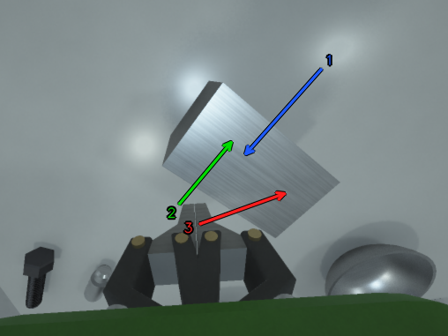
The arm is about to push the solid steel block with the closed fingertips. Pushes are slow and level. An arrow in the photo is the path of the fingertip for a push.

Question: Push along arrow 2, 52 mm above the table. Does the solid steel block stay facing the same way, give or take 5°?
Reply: No.
